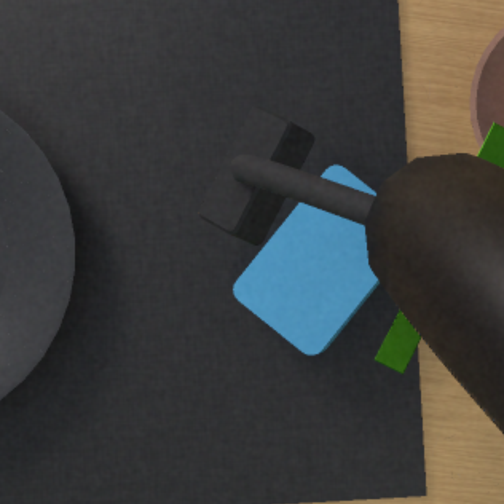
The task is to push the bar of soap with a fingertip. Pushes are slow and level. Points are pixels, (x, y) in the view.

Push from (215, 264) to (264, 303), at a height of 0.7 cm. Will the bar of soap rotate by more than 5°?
Yes.
